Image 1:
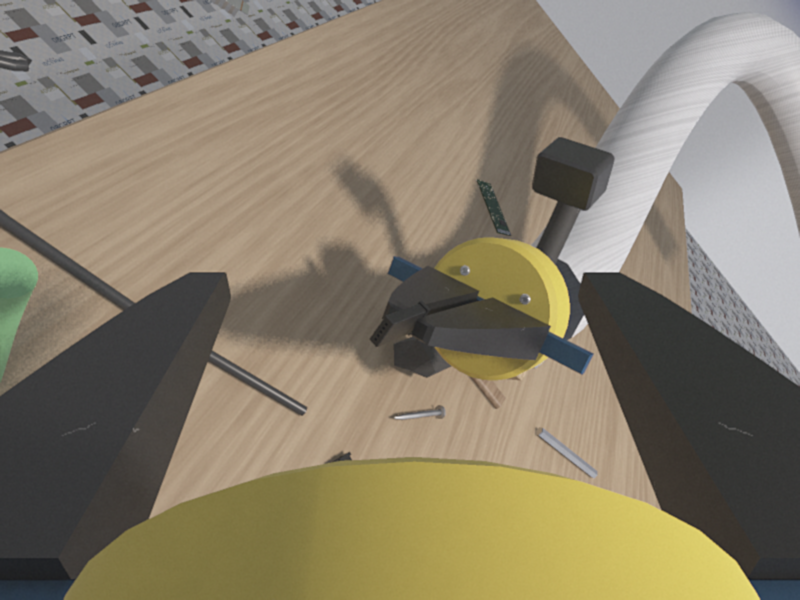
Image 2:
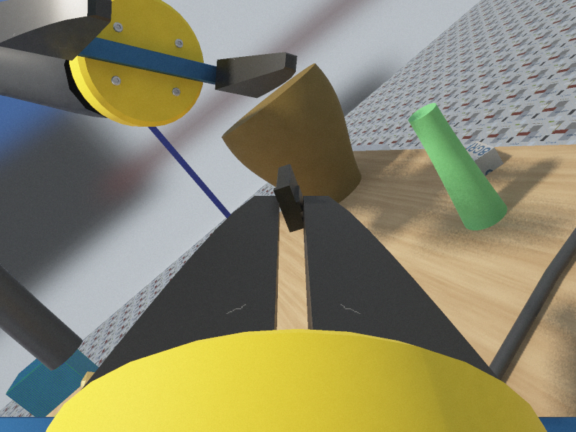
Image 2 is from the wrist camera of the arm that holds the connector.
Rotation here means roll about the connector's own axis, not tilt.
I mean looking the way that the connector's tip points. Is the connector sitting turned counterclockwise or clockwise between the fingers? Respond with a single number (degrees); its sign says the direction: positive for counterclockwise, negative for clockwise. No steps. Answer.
19
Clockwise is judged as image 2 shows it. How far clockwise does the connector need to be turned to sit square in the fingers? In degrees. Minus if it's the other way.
19
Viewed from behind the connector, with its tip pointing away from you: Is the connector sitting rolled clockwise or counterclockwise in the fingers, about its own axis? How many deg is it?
counterclockwise, 19°
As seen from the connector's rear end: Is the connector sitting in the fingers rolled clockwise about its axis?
no
